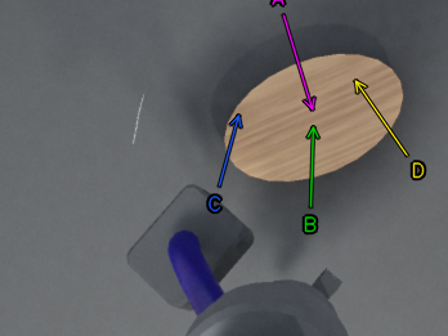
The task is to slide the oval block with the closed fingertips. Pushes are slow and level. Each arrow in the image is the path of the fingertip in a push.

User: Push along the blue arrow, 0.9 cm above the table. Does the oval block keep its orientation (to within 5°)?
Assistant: No.
